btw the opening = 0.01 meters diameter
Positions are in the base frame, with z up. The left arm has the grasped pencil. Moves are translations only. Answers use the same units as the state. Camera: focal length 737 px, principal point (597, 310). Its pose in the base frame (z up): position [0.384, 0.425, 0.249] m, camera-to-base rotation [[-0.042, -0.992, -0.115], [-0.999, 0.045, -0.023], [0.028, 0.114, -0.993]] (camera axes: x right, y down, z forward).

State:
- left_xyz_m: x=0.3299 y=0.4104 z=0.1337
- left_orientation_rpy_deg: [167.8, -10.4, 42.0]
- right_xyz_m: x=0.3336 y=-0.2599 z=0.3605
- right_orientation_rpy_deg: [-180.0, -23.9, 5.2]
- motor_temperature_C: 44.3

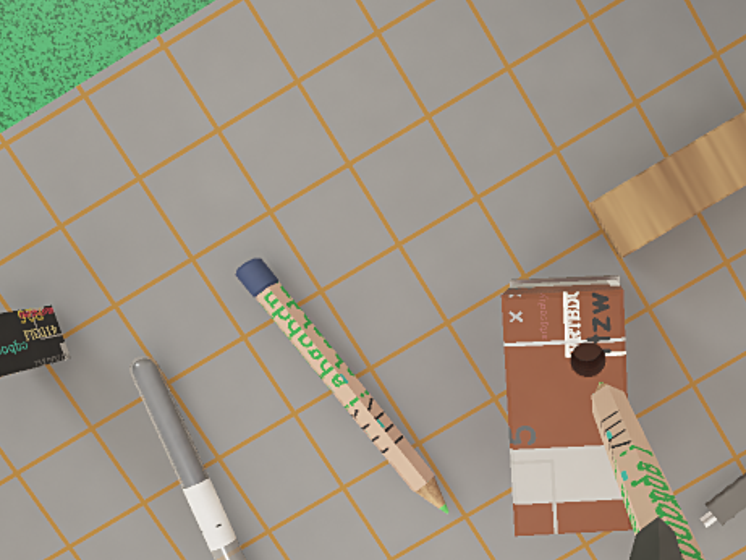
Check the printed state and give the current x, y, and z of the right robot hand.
x=0.3336 y=-0.2599 z=0.3605
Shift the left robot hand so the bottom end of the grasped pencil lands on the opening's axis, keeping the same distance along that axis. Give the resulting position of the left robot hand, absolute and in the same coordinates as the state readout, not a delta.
x=0.3354 y=0.4135 z=0.1337
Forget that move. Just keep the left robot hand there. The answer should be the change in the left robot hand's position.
x=0.0000 y=0.0000 z=0.0000
